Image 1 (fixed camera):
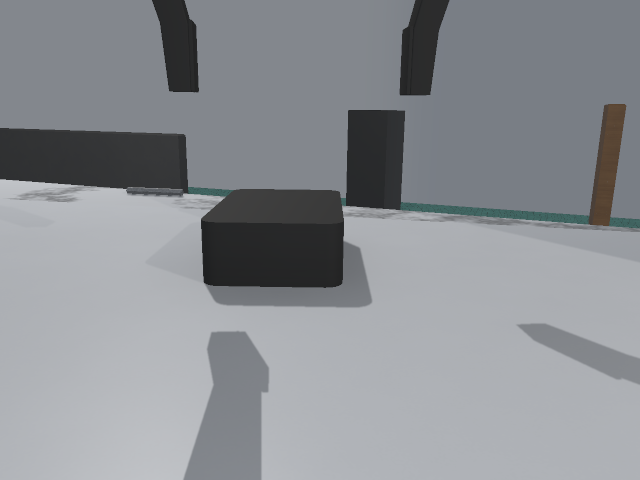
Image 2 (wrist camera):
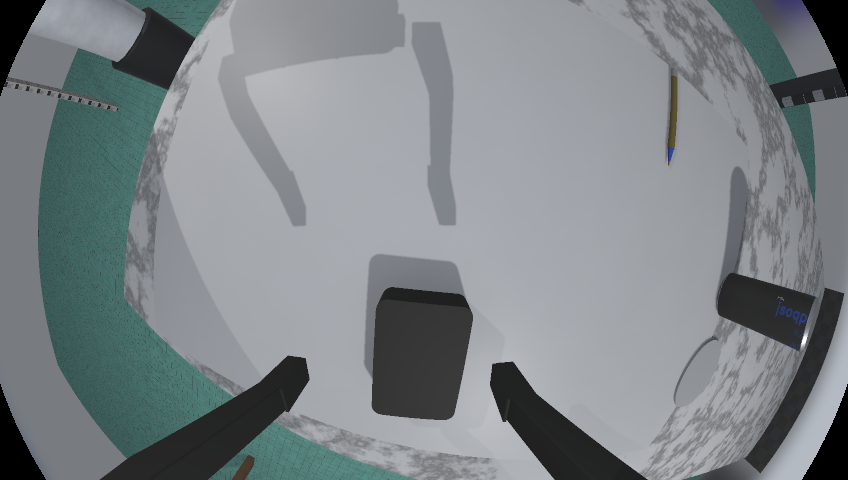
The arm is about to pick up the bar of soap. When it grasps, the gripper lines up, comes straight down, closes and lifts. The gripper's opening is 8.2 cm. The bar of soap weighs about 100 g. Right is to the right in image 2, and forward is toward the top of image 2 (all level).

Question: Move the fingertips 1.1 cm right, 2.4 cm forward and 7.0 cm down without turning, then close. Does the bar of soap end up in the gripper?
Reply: No

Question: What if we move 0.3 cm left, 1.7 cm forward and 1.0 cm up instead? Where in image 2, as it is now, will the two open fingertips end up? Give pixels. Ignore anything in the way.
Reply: (286, 346) and (491, 353)

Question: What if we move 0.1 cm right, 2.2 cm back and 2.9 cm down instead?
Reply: (333, 375) and (477, 379)
